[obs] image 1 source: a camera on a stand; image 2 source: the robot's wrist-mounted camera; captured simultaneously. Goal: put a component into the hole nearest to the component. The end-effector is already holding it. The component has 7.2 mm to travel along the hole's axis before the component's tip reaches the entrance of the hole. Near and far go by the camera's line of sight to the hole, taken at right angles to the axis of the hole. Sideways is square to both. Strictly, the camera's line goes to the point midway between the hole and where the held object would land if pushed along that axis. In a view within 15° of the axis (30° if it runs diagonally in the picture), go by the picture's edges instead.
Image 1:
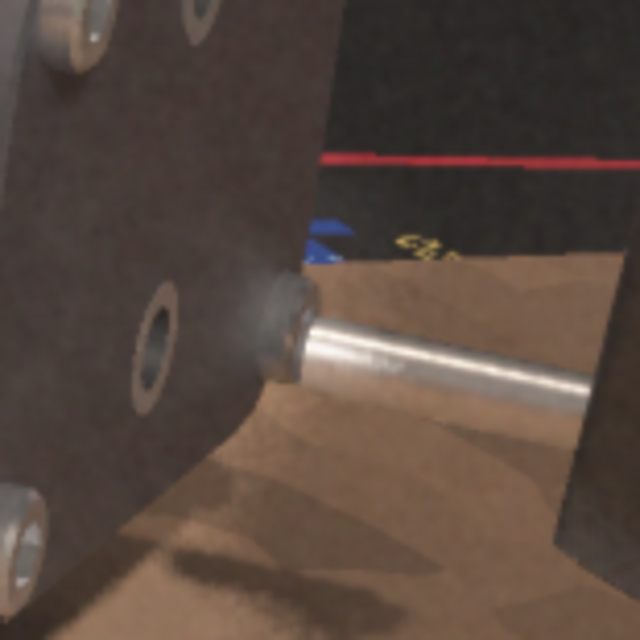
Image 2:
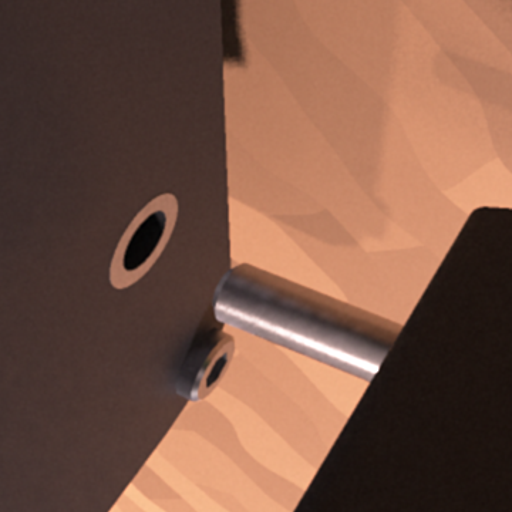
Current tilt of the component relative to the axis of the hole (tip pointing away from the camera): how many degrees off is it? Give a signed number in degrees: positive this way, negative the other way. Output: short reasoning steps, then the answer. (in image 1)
If it were straight, the component would be seen about 77° from end-on
It's seen about 82° from end-on
Its tail end leans 82 - 77 = 5° further from the camera, so its tip points nearer to the camera
Answer: -5
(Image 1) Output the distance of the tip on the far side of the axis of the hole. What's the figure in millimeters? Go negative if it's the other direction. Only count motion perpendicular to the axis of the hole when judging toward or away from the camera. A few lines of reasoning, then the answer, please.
Image 1: tip at (298, 350), hole at (154, 348)
Image 2: tip at (225, 288), hole at (144, 240)
Let g be the gap along the axis, d the offset away from image 1's camera, and s the offset downward in image 1
s ≈ -1.4 mm
In image 1 it looks 7.2 mm out along the axis: 0.97 g + 0.26 d = 7.2
In image 2 it looks 0.5 mm across the axis (down is positive): -0.68 d - 0.73 s = 0.5
Solving: g = 7.2 mm, d = 0.8 mm
Answer: 0.8
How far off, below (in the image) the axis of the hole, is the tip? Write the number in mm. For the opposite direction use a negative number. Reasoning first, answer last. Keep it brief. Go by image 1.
Tip at (298, 350), hole at (154, 348)
Gap along the axis ≈ 7.2 mm
Pushed straight in, it lands at (164, 322)
Its miss has a component of 27.9 px toward the top of the picture
Scale that way ≈ 19.44 px/mm
Offset = 27.9 / 19.44 = 1.4 mm
Answer: -1.4
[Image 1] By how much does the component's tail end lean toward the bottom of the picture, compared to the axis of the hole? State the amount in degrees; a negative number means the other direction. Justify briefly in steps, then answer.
Tip at (298, 350)
10 mm back along its center line: (489, 392)
If it were straight, that would be at (487, 391)
The difference has a component of 0.7 px toward the bottom of the picture
At about 19.78 px/mm, that's 0.7 / 19.78 = 0.0 mm
Its tail end leans asin(0.0 / 10) = 0° that way
Answer: 0
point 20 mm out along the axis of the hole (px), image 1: (531, 429)
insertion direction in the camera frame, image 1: [-0.93, -0.21, 0.30]
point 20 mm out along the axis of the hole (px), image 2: (404, 369)
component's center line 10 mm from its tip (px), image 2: (361, 343)
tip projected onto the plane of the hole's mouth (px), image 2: (131, 242)
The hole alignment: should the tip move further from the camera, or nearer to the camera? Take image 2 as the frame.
further
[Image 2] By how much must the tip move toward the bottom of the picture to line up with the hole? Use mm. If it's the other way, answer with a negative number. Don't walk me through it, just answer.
-0.5
